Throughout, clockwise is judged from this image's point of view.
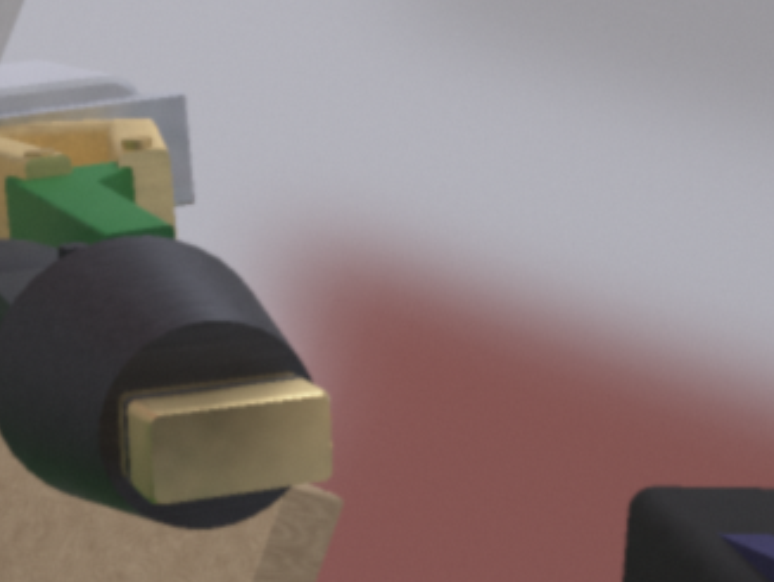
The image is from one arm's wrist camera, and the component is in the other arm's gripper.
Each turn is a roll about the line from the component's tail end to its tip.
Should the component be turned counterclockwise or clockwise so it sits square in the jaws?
counterclockwise

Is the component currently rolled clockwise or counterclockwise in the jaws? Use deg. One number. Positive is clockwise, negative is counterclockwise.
+3
